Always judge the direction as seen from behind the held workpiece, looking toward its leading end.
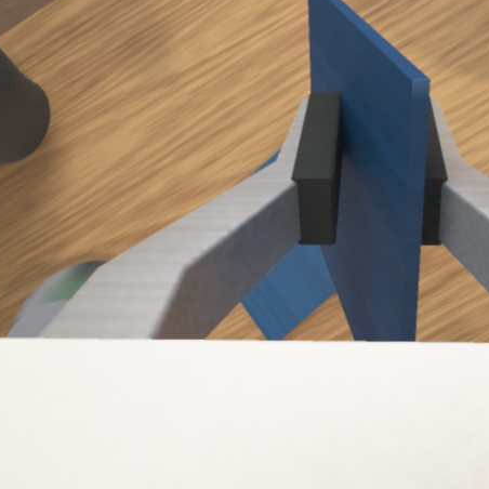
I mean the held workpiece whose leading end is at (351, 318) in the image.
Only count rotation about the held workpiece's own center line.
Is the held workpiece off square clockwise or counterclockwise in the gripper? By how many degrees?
counterclockwise, 17°
